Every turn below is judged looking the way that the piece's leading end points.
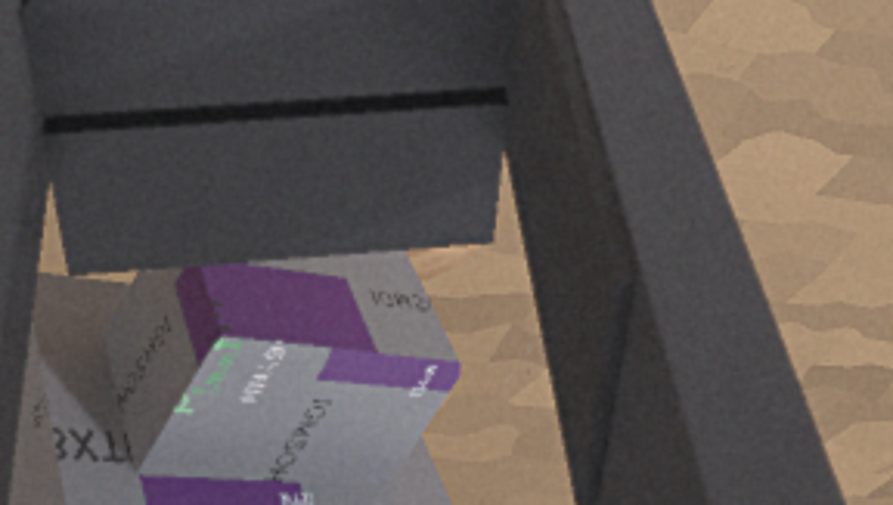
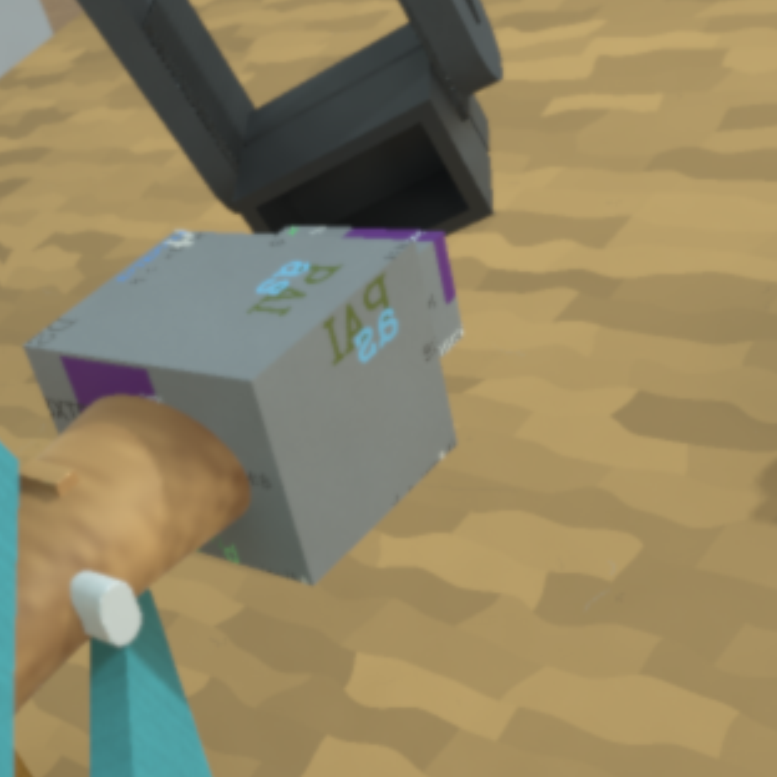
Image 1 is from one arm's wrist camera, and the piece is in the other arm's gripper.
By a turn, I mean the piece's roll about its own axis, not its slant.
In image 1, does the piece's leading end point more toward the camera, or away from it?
Toward

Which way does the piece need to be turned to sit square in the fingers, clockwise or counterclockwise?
Counterclockwise

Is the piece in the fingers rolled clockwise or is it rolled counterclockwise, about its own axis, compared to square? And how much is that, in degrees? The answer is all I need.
Clockwise, 6 degrees
